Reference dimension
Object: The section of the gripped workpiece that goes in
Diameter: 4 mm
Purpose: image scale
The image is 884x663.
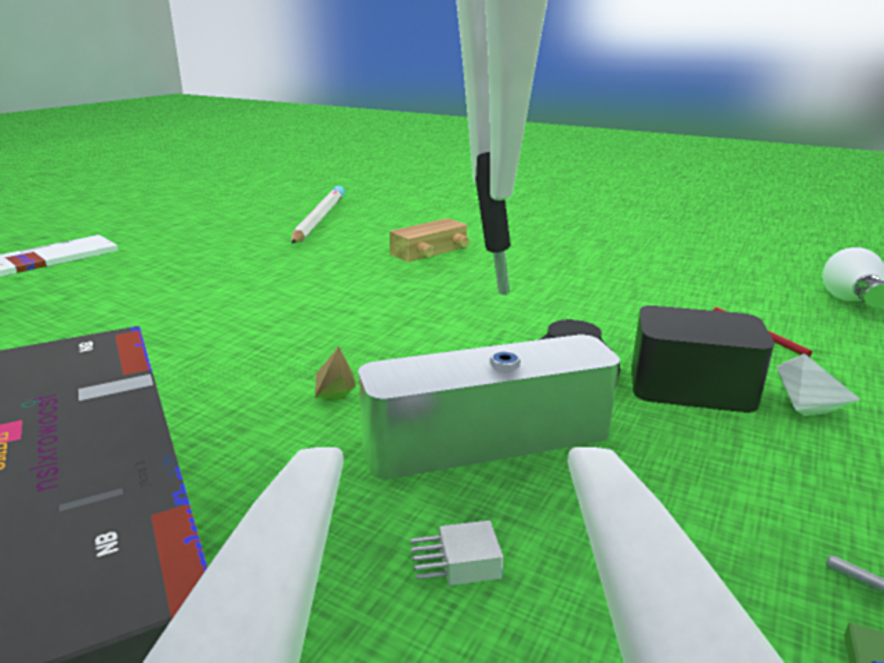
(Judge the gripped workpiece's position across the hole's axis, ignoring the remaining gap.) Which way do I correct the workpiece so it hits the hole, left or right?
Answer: right
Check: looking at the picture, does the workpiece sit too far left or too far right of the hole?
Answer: Too far left
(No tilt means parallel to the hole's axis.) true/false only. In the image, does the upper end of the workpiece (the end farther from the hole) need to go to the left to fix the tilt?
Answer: false
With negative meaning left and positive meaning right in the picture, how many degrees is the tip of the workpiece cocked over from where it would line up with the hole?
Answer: 8.7°
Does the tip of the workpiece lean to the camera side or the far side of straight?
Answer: It leans to the far side, by 11.8°.
